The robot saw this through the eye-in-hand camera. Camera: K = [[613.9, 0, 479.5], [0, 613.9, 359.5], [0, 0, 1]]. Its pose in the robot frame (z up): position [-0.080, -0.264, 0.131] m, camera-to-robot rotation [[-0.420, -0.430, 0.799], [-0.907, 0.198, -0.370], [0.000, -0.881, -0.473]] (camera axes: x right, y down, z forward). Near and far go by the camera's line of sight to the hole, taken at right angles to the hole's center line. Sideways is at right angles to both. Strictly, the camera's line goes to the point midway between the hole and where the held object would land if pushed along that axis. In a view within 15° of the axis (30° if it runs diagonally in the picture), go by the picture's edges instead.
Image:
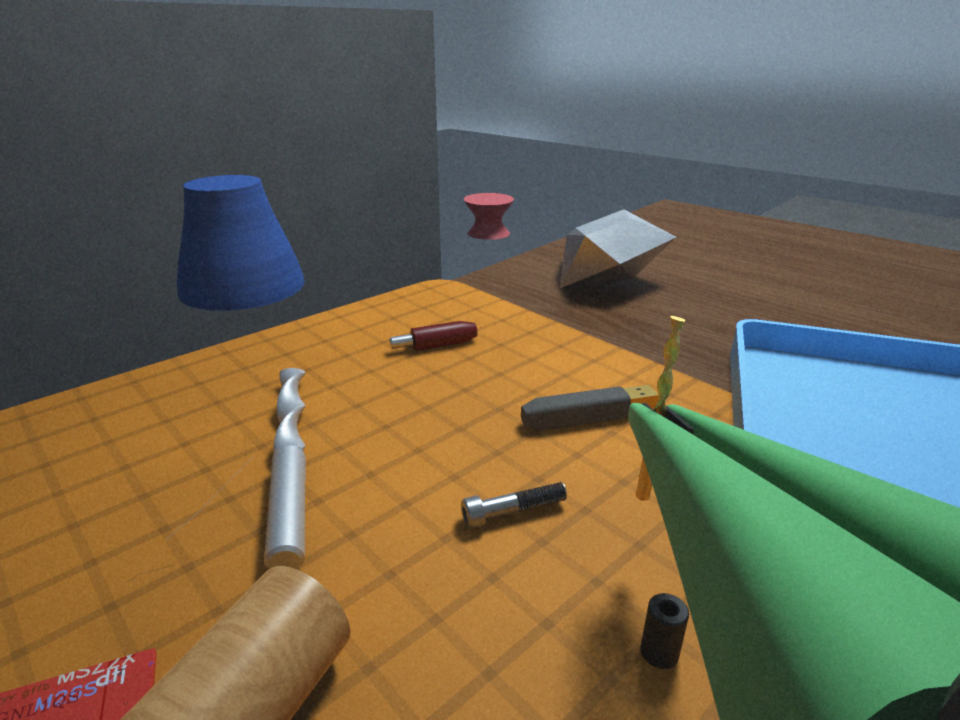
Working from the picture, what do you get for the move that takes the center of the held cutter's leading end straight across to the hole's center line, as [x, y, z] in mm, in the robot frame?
[-27.3, 12.8, 0.0]
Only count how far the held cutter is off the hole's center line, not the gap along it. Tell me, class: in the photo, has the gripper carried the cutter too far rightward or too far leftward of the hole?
It has carried it too far leftward.
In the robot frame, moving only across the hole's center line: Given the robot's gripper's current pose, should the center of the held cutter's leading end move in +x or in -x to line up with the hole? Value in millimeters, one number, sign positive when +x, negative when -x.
-27.3
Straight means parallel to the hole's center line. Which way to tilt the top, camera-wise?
Toward the camera.
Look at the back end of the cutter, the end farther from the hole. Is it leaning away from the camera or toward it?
Away
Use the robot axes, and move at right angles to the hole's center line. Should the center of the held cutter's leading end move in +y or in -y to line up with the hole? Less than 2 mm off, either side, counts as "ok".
+y
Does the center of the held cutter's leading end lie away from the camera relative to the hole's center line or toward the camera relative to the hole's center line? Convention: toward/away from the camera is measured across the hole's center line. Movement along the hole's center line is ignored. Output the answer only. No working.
Away
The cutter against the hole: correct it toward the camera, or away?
toward the camera
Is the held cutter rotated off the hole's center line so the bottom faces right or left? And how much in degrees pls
Left, 1°
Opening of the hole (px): (668, 607)
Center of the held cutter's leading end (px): (642, 497)
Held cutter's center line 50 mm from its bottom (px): (676, 325)
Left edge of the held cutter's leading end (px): (635, 495)
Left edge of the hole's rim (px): (660, 605)
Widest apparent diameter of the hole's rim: 19 px
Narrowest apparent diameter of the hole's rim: 13 px
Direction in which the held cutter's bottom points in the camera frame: [-0.03, 0.89, 0.46]
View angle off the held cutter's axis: 52°
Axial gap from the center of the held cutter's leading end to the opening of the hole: 6.5 mm
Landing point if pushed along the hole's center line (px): (639, 515)
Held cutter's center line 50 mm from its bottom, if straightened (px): (669, 326)
